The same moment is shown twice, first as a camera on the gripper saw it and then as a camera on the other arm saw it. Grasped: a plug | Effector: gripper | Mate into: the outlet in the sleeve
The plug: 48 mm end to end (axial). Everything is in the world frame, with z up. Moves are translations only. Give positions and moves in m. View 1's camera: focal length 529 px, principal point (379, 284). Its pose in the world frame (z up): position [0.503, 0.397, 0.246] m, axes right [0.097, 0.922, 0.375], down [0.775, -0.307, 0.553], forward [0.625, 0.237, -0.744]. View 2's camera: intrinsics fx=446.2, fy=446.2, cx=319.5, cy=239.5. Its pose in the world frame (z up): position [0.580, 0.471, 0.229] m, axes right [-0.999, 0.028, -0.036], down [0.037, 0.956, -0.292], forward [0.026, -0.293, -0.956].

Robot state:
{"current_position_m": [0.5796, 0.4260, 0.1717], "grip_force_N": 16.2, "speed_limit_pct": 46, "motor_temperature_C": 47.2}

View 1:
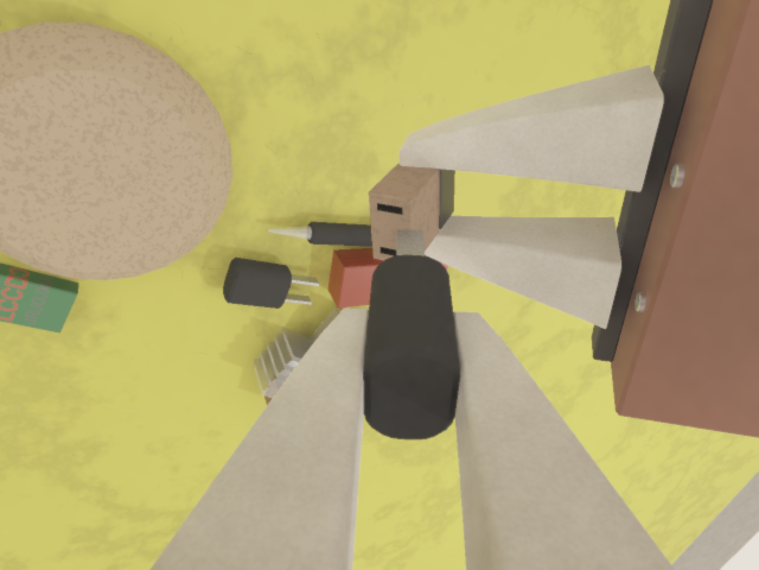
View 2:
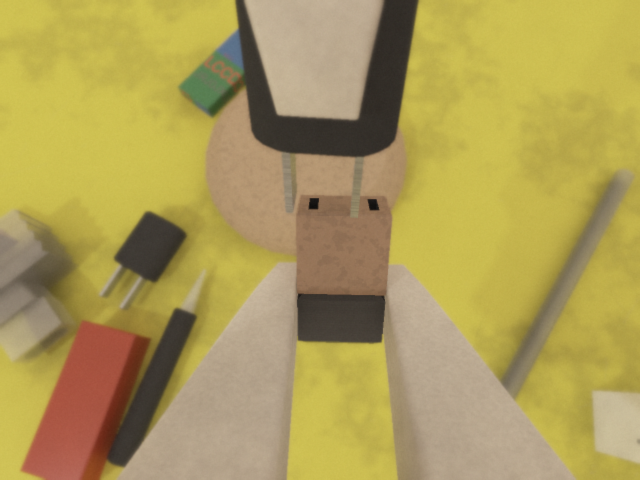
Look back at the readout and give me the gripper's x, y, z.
[0.5796, 0.4260, 0.1717]
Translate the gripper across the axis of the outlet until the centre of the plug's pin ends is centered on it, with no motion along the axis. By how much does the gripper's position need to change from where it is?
[-0.0044, -0.0036, -0.0043]
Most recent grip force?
16.2 N
